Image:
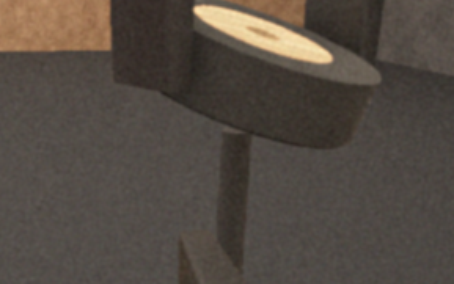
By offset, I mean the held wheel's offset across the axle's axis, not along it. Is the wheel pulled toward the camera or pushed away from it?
pulled
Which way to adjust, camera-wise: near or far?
Far.
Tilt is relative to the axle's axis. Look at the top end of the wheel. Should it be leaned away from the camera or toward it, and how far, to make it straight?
Away from the camera, 6 degrees
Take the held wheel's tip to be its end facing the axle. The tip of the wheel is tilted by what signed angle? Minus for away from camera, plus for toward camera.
-6°
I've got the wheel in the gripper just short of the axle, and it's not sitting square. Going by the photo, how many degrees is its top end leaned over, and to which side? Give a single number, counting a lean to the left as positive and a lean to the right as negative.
-18°
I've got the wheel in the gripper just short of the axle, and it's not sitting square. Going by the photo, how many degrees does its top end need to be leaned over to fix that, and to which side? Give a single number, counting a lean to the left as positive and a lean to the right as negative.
18°
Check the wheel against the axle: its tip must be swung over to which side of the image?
Right
